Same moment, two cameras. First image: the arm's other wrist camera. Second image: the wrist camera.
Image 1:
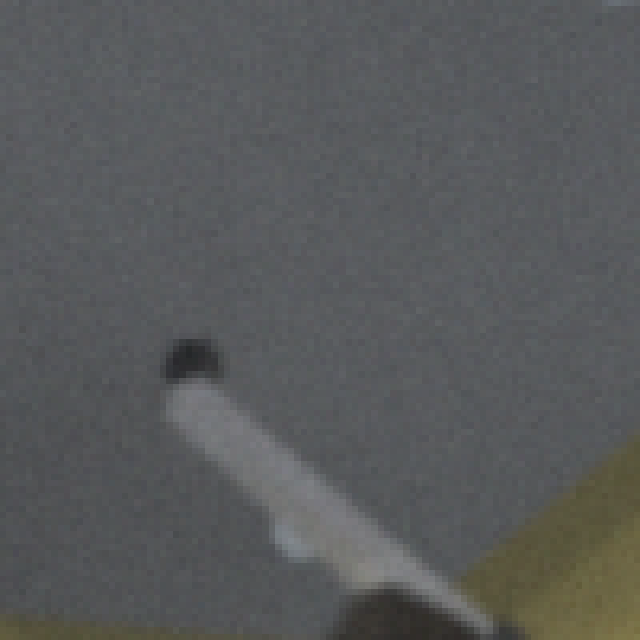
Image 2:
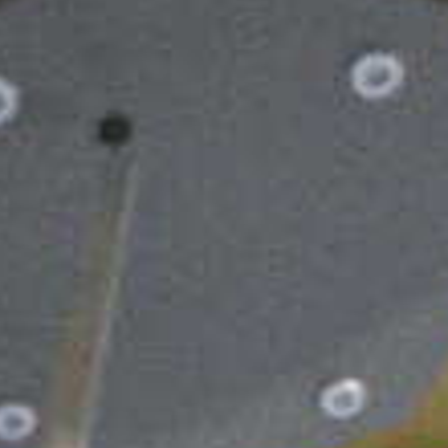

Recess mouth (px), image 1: (193, 368)
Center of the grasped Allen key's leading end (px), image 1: (193, 405)
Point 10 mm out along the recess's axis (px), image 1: (214, 392)
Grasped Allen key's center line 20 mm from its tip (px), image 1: (312, 510)
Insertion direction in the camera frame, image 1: [-0.22, -0.24, 0.95]
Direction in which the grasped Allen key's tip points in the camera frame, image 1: [-0.38, -0.34, 0.86]
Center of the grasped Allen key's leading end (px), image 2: (120, 164)
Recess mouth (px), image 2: (114, 131)
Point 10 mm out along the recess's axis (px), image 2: (125, 210)
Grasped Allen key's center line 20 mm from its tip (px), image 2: (86, 335)
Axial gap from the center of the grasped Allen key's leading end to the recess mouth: 6 mm
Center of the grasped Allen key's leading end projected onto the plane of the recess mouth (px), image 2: (114, 116)
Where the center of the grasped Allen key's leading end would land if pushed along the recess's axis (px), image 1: (181, 390)
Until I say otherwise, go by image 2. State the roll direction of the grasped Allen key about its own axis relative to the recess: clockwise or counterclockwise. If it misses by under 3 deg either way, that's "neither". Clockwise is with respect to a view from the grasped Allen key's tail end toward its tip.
Counterclockwise
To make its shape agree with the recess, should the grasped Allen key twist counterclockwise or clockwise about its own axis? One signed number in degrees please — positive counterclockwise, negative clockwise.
-17
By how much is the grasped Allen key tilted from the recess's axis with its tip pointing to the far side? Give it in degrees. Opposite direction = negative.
2
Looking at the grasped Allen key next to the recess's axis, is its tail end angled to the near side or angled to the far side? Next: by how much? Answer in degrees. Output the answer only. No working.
2 deg to the near side
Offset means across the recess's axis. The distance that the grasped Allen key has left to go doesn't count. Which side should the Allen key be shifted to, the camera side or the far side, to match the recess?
The far side, 1 mm.
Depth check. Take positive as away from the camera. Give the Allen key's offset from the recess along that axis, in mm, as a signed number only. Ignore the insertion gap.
-1
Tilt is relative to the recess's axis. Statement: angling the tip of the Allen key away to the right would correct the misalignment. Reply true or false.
false
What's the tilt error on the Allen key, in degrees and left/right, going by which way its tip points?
12° right
